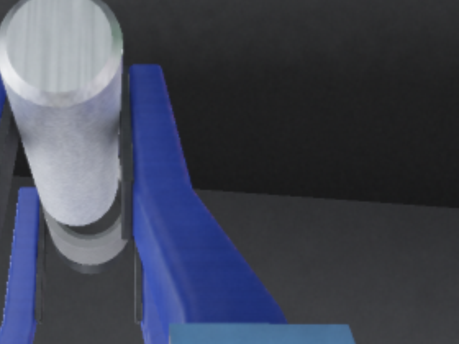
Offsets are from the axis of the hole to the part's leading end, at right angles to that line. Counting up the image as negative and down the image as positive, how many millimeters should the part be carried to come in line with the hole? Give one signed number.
-3.6 mm

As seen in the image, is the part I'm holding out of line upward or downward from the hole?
downward

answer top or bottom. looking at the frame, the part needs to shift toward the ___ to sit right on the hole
top

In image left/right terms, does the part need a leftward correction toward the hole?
No
